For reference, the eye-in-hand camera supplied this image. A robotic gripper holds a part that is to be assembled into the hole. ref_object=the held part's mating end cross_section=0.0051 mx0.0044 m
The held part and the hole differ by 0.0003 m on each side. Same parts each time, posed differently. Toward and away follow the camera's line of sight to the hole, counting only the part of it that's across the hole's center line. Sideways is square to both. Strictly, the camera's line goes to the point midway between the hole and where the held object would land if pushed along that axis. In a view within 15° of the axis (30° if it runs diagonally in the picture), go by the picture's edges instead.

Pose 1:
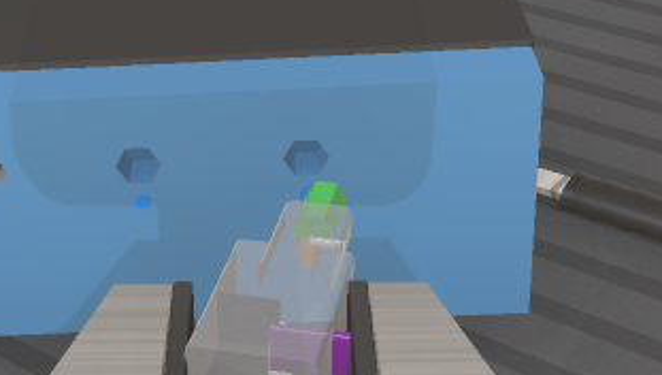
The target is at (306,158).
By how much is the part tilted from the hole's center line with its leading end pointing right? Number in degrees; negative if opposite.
13
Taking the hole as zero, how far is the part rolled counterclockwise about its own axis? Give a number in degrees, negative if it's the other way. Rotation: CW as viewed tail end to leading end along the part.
-3
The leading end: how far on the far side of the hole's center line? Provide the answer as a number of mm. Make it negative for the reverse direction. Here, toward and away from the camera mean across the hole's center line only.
0.9
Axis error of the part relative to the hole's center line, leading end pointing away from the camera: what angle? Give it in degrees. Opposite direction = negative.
4
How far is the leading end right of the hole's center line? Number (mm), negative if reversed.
2.2

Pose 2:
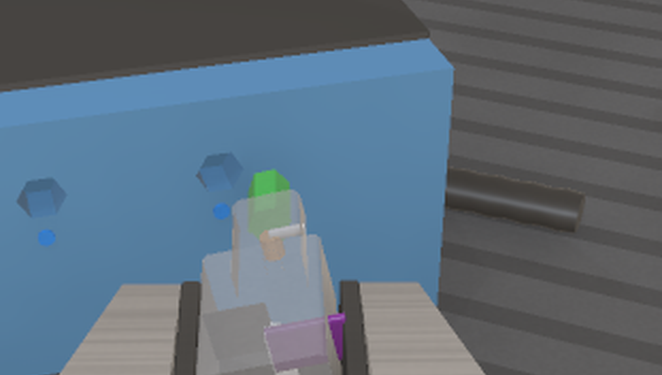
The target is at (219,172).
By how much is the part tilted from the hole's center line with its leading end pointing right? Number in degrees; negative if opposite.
14
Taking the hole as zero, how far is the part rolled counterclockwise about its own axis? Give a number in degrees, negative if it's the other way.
13
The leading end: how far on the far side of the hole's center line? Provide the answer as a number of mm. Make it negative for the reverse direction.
4.3
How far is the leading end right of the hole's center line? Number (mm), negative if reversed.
4.5

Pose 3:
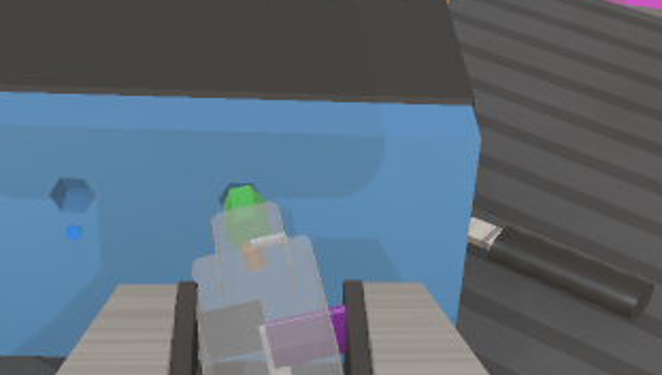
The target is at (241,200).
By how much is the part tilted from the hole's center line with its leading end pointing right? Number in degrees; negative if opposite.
-5
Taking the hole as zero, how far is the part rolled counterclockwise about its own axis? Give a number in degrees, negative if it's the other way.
13
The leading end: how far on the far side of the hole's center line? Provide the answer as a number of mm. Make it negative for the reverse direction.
-2.9
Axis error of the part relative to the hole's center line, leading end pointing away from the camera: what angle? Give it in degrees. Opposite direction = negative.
5
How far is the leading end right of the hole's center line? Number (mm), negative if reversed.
0.3

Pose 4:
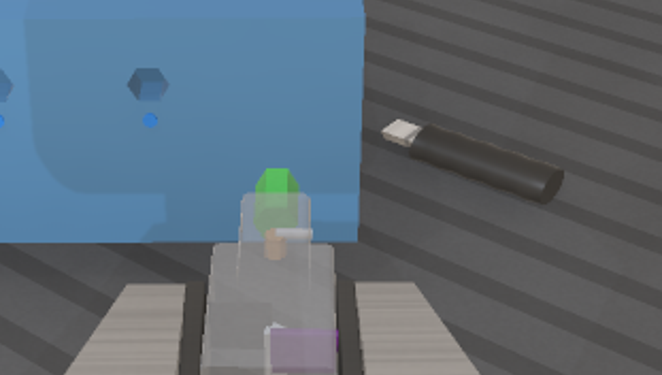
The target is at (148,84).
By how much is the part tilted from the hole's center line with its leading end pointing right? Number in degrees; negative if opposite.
1
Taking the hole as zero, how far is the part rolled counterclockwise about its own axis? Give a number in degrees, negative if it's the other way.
0
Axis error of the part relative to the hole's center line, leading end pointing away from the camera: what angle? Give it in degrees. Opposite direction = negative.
-1
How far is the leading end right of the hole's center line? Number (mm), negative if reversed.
17.2

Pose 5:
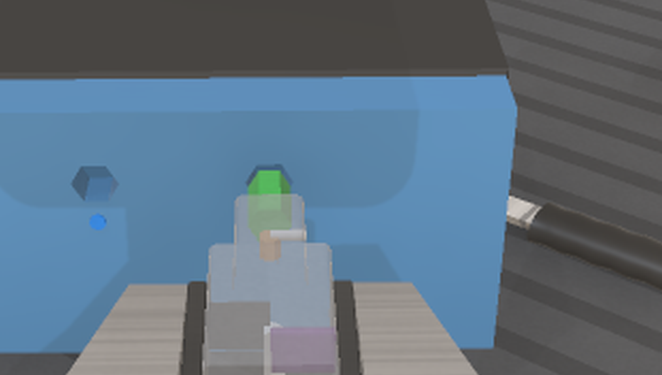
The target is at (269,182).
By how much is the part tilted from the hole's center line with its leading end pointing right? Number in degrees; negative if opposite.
0
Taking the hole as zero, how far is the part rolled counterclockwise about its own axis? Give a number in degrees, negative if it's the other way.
0
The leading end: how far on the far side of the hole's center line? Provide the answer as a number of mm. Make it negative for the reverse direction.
0.0
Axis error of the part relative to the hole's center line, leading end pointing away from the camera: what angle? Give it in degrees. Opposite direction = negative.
0
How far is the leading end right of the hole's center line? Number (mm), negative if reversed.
0.0

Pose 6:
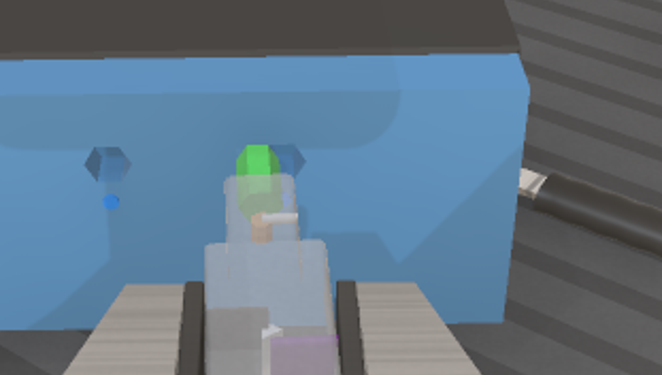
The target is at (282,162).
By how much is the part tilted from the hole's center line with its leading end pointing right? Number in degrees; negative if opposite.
-2
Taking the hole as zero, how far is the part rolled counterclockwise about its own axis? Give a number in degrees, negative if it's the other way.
0
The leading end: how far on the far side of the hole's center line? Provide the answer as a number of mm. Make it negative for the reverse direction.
-2.2
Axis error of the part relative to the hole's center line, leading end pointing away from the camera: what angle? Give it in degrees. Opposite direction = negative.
-7
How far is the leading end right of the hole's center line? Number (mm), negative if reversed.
-2.9
